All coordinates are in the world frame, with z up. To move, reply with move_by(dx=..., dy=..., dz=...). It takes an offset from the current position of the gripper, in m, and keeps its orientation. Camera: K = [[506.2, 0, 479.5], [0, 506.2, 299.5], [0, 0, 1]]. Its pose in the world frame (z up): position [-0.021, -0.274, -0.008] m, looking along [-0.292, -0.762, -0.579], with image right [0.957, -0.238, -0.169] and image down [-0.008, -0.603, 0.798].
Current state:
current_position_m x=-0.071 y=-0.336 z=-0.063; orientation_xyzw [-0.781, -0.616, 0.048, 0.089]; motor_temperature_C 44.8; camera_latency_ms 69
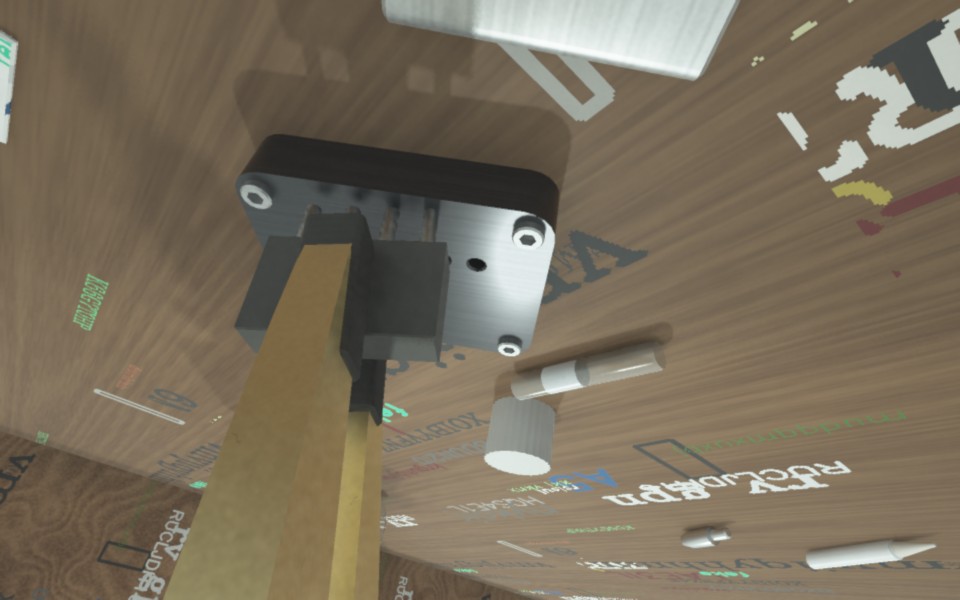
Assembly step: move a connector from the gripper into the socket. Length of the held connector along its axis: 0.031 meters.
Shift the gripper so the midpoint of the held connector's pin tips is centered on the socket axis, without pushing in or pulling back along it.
move_by(dx=0.005, dy=-0.016, dz=0.000)

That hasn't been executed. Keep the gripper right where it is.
move_by(dx=0.000, dy=0.000, dz=0.000)

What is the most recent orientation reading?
[-0.781, -0.616, 0.048, 0.089]
